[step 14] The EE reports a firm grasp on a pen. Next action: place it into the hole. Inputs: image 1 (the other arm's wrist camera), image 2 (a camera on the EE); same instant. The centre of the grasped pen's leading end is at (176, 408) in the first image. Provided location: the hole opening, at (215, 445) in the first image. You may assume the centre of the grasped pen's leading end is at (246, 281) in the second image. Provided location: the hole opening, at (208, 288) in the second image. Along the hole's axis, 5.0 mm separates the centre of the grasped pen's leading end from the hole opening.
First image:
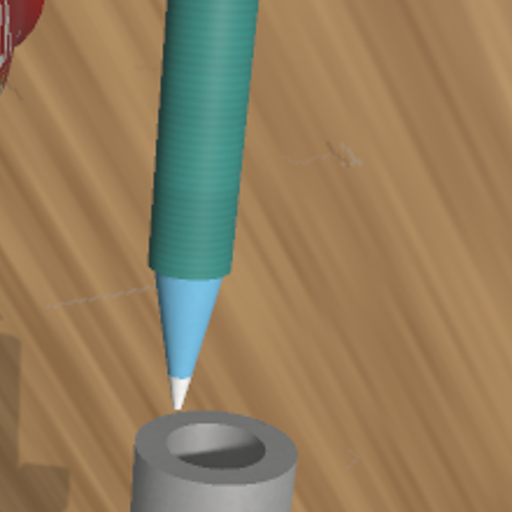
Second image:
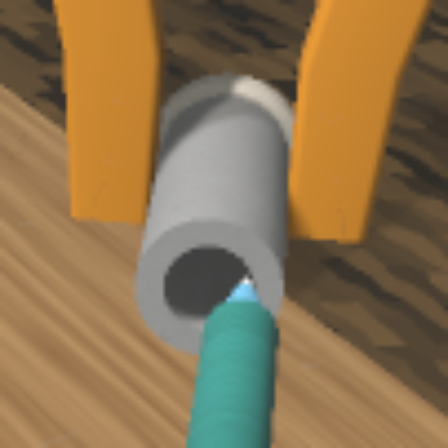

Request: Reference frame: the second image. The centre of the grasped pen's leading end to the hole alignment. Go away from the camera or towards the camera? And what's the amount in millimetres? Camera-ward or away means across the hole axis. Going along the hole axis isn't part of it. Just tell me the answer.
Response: 3.2 mm away
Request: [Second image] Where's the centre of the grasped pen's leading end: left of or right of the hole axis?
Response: right
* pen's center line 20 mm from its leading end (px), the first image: (195, 191)
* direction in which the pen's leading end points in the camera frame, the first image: [-0.06, 0.92, 0.39]
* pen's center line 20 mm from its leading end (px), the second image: (237, 362)
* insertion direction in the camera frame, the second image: [0.14, -0.44, 0.89]
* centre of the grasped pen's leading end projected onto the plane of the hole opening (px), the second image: (248, 262)
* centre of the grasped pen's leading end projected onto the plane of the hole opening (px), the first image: (173, 457)
